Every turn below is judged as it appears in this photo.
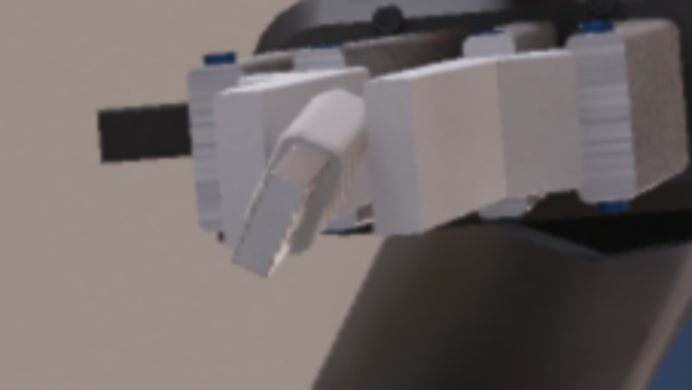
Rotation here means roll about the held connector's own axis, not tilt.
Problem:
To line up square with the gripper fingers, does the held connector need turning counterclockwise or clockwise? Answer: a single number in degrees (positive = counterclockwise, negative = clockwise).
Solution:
+31
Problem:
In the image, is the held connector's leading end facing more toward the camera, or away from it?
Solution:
Toward
